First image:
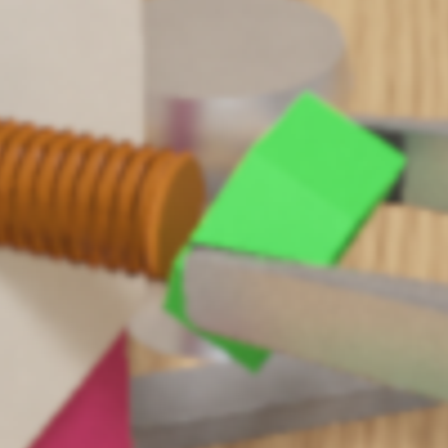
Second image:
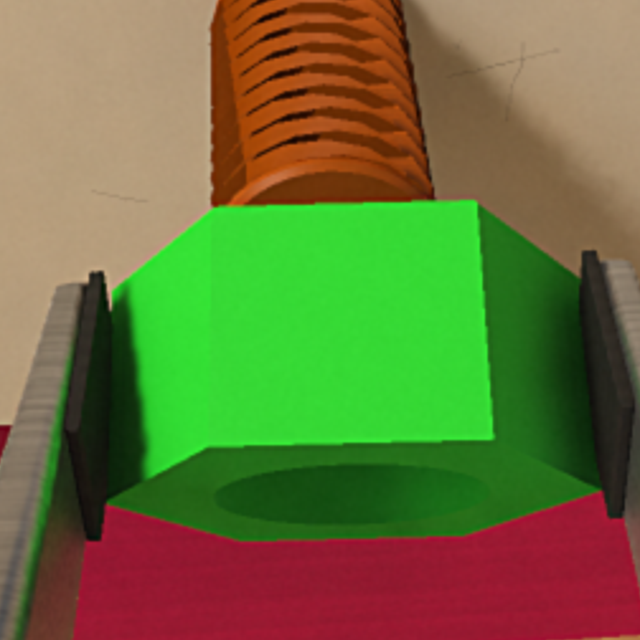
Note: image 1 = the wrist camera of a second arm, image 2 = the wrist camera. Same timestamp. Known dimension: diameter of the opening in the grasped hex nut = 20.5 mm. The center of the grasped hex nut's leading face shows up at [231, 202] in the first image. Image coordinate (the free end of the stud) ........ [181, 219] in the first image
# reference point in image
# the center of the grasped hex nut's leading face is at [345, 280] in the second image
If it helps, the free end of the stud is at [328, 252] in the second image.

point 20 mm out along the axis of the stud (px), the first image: [311, 246]
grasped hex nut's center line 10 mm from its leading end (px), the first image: [288, 242]
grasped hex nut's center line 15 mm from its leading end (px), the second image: [351, 470]
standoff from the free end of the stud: 0.74 cm
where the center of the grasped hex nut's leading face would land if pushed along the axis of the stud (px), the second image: [339, 218]
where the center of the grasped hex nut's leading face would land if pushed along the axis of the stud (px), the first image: [184, 192]

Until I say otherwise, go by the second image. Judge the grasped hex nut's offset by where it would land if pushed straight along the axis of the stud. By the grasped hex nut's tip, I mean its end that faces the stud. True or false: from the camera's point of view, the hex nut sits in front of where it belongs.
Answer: True

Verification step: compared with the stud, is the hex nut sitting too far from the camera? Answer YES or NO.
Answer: NO

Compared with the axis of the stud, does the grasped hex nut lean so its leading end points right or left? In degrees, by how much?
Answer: right, 4°

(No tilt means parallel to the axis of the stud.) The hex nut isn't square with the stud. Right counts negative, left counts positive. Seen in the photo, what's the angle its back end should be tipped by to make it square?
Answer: -4°

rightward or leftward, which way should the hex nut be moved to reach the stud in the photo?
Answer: leftward

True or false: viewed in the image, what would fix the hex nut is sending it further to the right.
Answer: False

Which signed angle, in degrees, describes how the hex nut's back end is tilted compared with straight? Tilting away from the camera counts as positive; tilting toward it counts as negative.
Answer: +25°

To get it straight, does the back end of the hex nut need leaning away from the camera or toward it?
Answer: Toward the camera

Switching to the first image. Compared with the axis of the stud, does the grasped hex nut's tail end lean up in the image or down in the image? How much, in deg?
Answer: down, 23°

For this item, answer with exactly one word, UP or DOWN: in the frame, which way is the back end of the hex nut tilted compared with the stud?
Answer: DOWN

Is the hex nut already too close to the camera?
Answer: Yes
